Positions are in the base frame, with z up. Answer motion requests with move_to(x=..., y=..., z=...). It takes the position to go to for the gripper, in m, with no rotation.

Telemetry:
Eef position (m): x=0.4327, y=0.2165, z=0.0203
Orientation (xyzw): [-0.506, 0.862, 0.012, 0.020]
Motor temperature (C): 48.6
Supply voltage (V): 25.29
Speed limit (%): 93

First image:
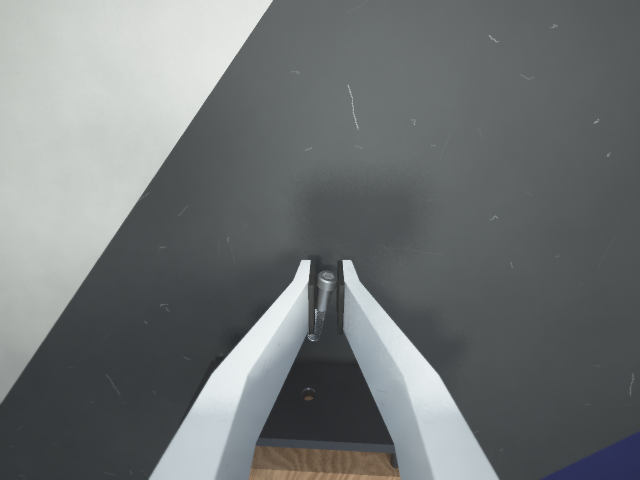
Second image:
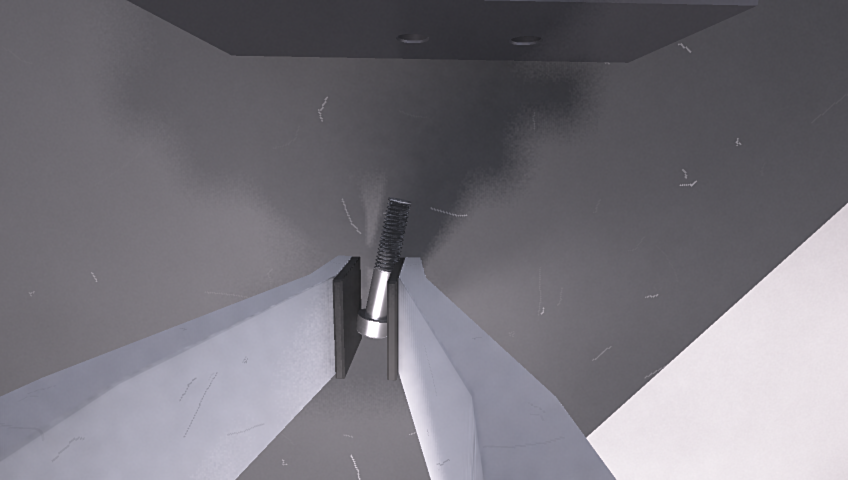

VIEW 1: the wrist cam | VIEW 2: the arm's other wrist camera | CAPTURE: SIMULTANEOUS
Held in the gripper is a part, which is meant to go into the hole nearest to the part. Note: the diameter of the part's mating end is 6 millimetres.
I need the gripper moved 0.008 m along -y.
move_to(x=0.4327, y=0.2085, z=0.0203)
